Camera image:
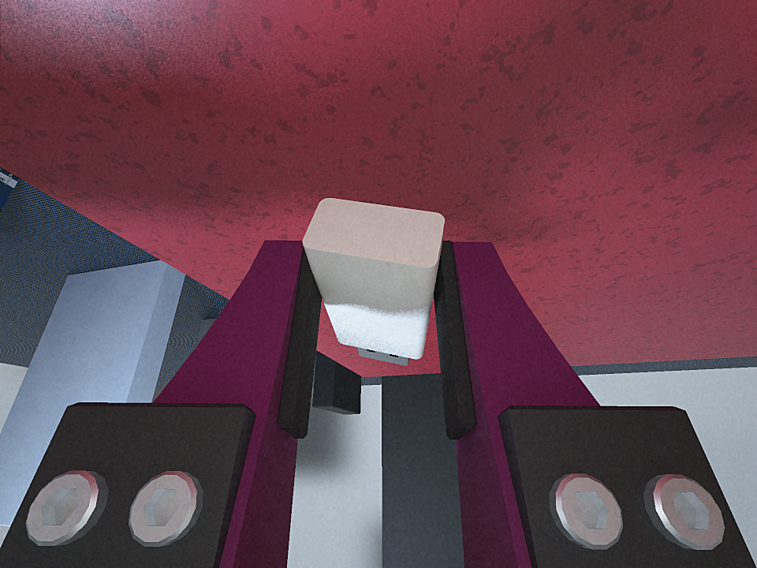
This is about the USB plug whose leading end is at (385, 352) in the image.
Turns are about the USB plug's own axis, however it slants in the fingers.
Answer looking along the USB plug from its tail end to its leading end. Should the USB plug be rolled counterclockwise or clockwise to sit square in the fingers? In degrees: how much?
13° counterclockwise
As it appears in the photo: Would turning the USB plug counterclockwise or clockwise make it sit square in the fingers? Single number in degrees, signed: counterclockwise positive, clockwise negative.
13
